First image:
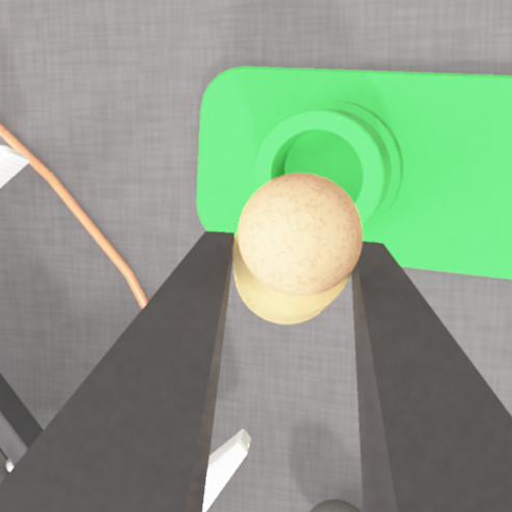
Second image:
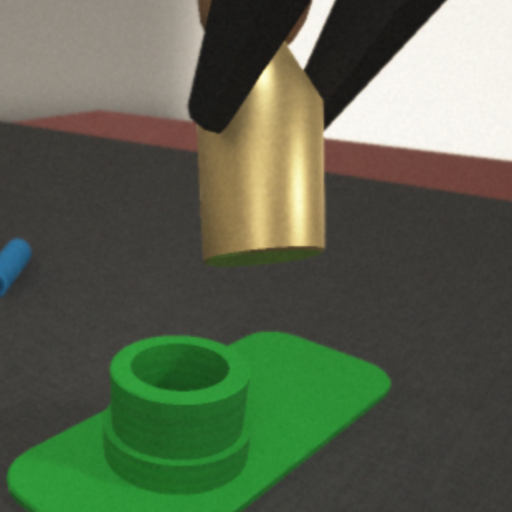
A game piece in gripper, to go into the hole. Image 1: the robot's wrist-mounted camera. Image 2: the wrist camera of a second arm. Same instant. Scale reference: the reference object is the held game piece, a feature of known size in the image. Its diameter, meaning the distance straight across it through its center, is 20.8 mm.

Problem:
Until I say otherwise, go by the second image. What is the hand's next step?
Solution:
Tilt the game piece's tail end 8 degrees to the right and 25 degrees toward the viewer, pivoting on its leading end. Shift the game piece 14 mm to the left and 9 mm away from the viewer. Then guide it straight in.
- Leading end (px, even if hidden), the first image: (286, 272)
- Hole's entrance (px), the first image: (315, 176)
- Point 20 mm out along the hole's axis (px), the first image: (295, 184)
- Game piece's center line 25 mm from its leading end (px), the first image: (293, 252)
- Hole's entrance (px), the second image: (179, 365)
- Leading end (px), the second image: (262, 258)
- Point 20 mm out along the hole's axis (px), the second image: (184, 276)
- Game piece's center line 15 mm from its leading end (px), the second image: (260, 167)
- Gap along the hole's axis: 27 mm
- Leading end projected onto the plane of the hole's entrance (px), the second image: (245, 392)
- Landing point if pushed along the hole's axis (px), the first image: (314, 249)
